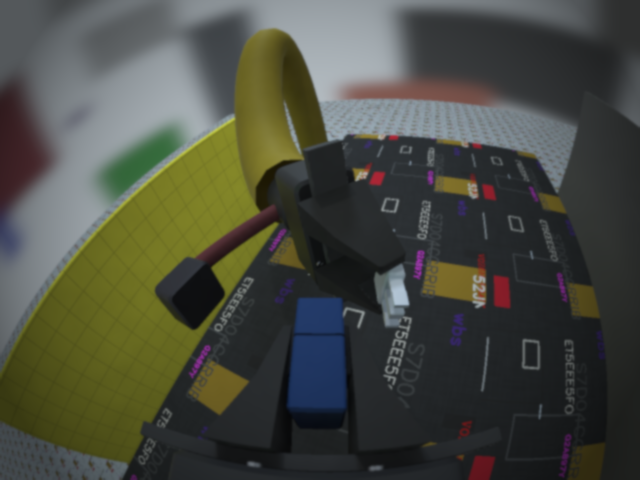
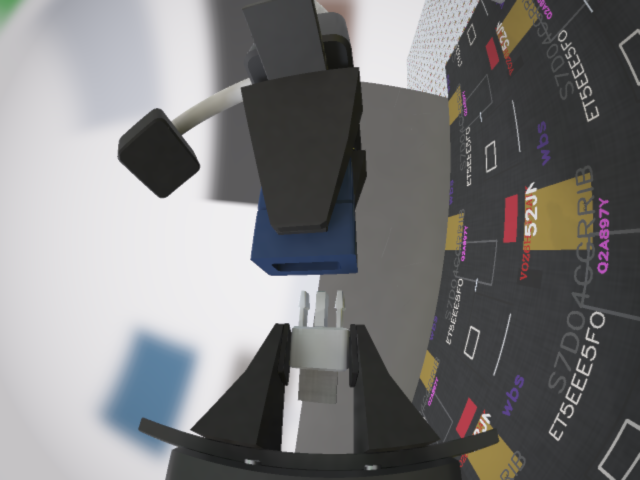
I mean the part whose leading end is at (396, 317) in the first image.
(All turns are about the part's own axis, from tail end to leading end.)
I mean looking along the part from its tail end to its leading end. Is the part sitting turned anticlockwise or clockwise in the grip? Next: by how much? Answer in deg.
anticlockwise, 12°

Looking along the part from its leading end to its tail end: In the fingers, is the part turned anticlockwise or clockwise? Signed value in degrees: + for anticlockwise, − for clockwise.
-12

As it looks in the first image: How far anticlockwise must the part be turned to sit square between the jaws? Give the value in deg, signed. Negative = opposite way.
12

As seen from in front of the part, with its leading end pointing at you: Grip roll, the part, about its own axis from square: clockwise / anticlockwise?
clockwise
